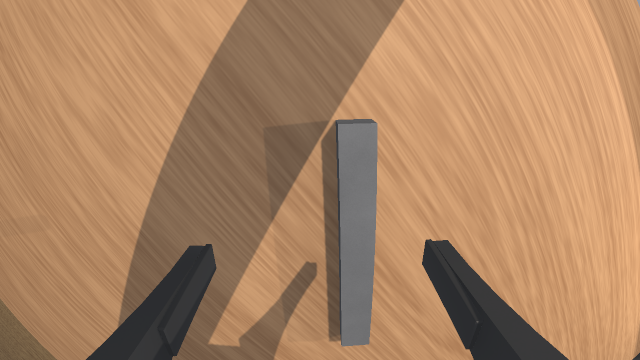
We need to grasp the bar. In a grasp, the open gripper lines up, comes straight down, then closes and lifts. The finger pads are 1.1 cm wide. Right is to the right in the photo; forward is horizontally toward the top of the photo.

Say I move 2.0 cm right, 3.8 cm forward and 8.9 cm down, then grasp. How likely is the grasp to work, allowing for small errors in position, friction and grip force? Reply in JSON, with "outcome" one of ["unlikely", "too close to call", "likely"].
{"outcome": "too close to call"}

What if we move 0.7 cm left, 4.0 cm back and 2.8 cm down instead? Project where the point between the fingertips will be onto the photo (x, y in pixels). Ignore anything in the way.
(304, 295)

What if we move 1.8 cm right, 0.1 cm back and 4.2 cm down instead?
(355, 209)

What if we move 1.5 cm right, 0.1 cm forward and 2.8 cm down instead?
(354, 218)

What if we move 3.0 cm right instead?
(404, 254)

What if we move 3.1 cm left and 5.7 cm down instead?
(257, 197)

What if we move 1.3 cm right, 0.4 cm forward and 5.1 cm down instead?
(343, 193)

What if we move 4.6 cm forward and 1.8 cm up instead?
(319, 132)

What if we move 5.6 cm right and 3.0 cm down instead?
(441, 217)
